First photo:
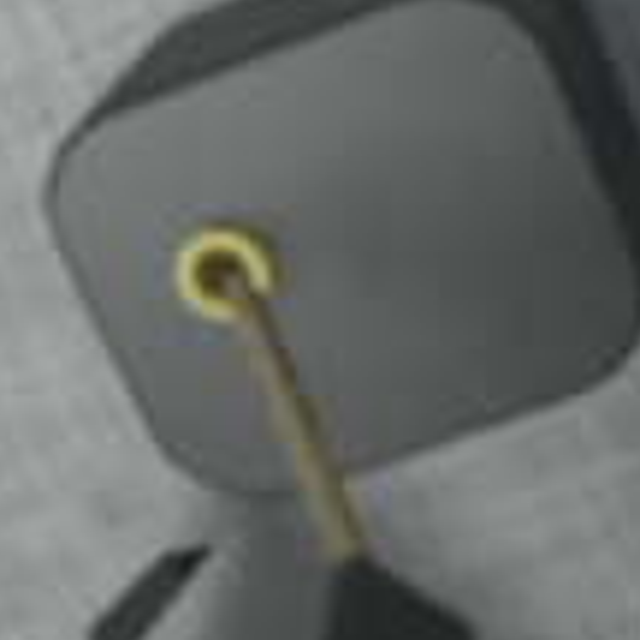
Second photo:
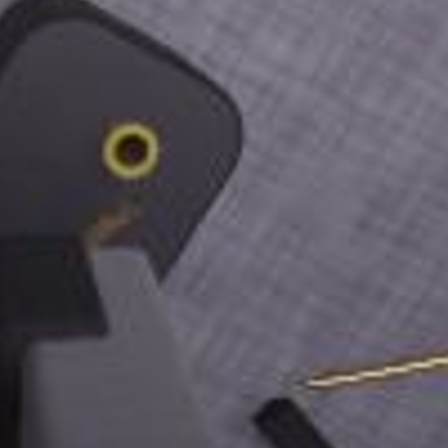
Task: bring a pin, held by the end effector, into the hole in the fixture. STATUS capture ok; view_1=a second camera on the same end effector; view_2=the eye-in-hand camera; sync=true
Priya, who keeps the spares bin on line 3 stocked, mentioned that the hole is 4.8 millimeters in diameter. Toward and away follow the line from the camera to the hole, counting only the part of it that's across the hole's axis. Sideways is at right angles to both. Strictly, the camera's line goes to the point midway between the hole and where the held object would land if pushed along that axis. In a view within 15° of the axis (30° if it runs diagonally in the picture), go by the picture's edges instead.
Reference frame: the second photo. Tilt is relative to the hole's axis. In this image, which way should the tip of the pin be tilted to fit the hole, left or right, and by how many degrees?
Left, 29 degrees

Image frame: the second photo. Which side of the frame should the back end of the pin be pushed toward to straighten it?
Right

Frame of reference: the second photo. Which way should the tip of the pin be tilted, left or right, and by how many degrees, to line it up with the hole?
Left, 29 degrees

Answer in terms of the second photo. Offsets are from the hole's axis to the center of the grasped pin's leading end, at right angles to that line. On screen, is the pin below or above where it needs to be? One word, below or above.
below
